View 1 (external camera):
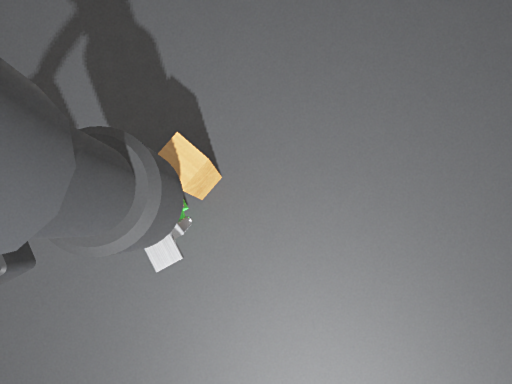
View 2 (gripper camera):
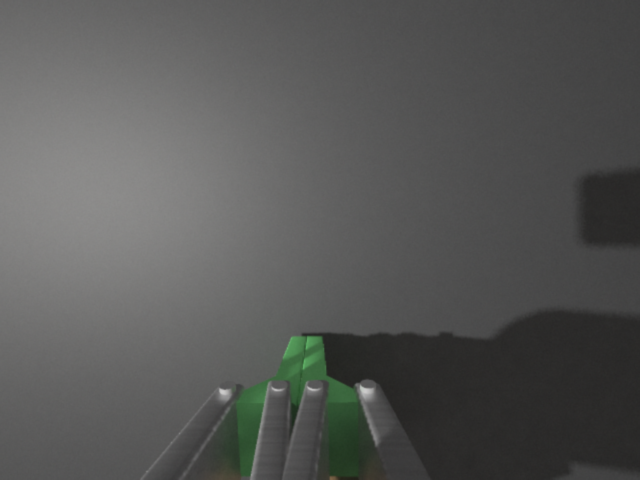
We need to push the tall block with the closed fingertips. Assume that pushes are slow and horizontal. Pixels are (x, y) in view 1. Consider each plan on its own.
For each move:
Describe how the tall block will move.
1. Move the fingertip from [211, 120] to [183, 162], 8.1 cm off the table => It starts to tip over.
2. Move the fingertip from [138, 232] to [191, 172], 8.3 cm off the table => It starts to tip over.
